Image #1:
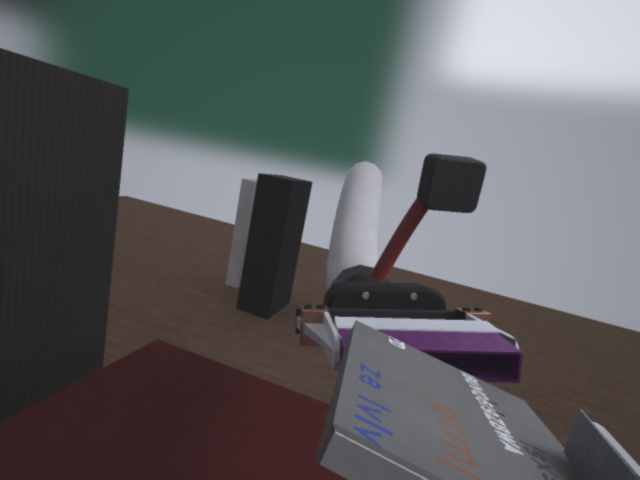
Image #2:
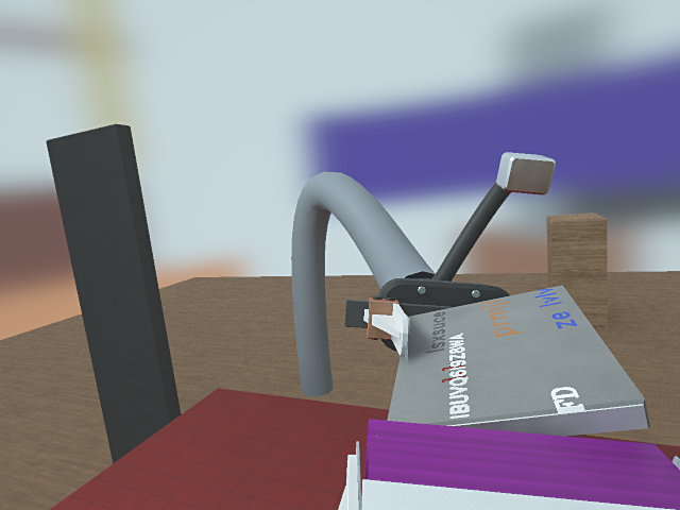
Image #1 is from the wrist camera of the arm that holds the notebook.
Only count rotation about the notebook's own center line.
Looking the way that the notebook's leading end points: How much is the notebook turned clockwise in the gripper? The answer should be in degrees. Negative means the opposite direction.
22.0
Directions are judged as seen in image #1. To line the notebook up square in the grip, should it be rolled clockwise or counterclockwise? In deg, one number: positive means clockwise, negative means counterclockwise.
-22.0
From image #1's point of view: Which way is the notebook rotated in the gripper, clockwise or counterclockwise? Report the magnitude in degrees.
22.0 deg clockwise
